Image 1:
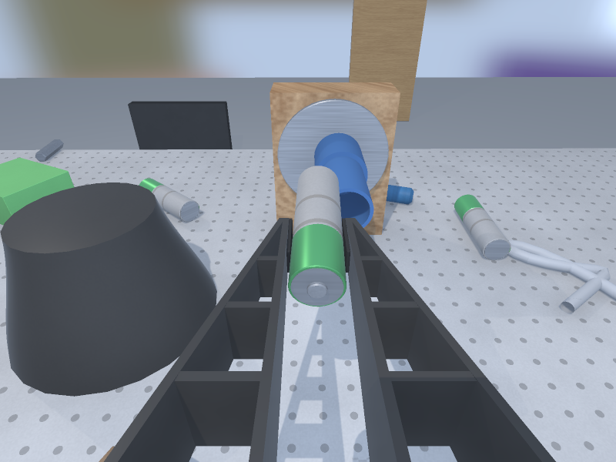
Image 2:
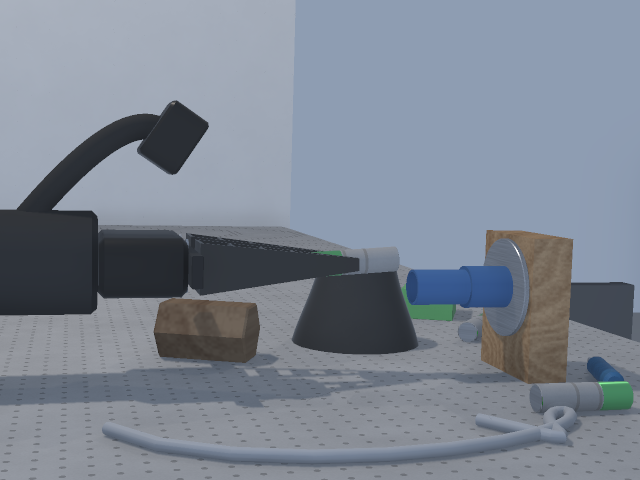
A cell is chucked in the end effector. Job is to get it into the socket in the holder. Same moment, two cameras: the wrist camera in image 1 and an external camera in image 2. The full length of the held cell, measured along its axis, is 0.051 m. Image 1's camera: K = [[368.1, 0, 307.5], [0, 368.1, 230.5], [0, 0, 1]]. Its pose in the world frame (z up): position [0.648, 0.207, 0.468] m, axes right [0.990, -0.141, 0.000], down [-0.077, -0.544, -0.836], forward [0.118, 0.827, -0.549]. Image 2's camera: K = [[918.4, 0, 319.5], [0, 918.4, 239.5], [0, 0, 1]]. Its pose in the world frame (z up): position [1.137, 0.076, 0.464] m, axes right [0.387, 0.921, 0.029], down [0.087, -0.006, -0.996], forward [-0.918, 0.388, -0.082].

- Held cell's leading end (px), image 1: (318, 183)
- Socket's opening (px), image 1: (347, 211)
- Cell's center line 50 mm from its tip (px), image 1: (317, 288)
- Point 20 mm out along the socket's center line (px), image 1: (352, 241)
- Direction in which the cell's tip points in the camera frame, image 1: [0.03, -0.61, 0.79]
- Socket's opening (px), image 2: (412, 287)
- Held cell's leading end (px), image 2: (396, 258)
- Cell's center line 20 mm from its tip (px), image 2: (362, 261)
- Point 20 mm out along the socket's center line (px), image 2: (378, 287)
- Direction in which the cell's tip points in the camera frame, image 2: [0.97, -0.06, 0.22]
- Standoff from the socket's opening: 6 mm
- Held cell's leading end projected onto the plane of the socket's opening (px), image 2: (406, 258)
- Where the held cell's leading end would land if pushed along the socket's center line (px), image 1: (317, 176)
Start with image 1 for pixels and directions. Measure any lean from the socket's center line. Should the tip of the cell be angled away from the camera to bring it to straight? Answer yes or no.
yes
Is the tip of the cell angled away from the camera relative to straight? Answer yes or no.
no
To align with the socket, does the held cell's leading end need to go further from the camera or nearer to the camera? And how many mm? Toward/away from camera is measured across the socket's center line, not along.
Further, 17 mm
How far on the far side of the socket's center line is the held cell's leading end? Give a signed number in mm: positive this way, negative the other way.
-17
